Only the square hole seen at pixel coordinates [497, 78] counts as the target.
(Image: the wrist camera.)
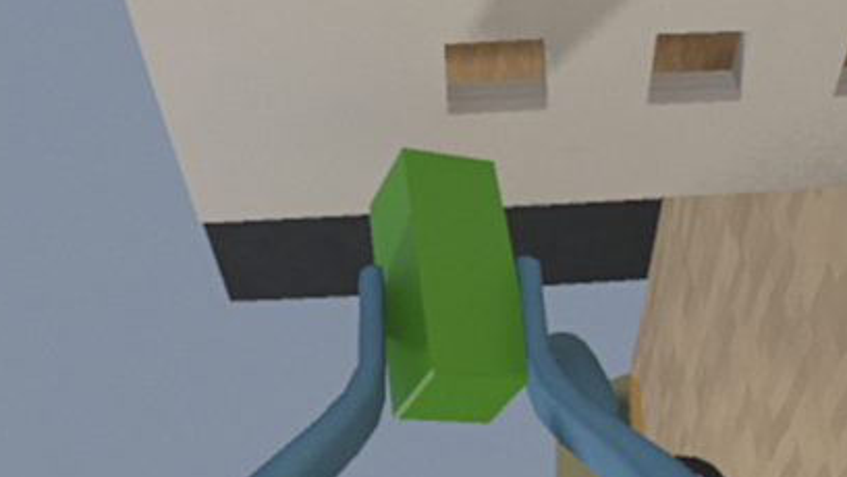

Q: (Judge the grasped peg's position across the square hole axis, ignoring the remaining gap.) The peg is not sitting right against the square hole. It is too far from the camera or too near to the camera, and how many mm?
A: Too far from the camera, by 10 mm.

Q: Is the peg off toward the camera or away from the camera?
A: away from the camera

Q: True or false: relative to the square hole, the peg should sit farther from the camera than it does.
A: False

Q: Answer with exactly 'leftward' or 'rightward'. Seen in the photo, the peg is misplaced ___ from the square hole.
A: leftward

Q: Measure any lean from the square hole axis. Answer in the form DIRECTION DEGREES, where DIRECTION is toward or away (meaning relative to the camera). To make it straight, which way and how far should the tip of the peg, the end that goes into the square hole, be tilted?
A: away 2.9

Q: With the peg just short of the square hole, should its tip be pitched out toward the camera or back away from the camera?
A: Back away from the camera

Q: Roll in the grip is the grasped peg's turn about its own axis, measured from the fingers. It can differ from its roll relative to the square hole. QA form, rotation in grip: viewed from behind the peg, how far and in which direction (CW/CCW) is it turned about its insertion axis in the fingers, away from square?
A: 24.3° CW

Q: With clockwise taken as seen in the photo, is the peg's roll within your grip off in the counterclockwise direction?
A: No

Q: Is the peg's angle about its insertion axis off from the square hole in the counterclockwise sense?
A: No.

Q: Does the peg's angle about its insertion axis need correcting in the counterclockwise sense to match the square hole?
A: Yes.

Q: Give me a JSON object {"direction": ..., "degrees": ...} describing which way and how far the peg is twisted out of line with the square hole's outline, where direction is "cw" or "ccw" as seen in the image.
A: {"direction": "cw", "degrees": 24.2}

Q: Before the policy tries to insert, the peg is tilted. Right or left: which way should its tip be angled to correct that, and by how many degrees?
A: Right, 4.8 degrees

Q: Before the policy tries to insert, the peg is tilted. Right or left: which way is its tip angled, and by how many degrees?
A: Left, 4.8 degrees
